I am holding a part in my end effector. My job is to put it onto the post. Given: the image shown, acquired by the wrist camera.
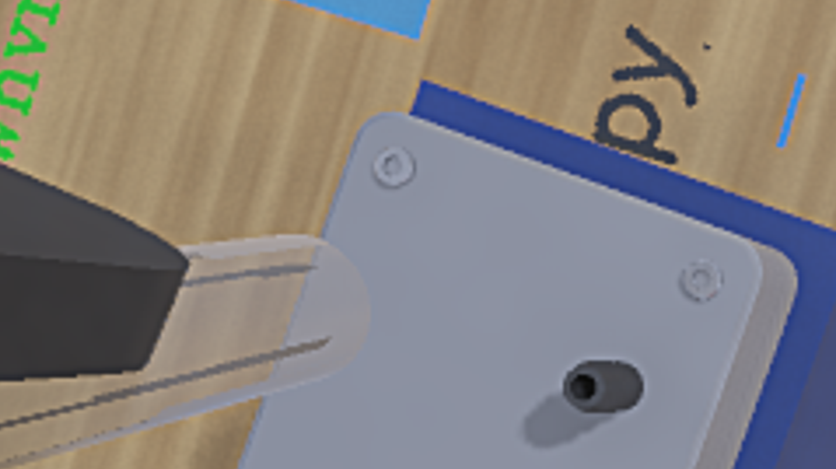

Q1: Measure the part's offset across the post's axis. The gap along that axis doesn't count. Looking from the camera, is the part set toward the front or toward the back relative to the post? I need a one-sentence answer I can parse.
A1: It is set toward the back.

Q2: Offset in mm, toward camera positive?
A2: -1.0 mm

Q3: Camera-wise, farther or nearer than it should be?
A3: Farther

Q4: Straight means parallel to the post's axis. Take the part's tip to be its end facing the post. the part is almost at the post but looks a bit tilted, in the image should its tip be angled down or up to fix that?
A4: its tip should be angled down.

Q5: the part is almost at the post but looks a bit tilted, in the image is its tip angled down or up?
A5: its tip is angled up.

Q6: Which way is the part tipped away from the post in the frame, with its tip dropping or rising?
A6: rising

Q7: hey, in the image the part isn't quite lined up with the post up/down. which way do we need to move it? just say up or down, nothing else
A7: down
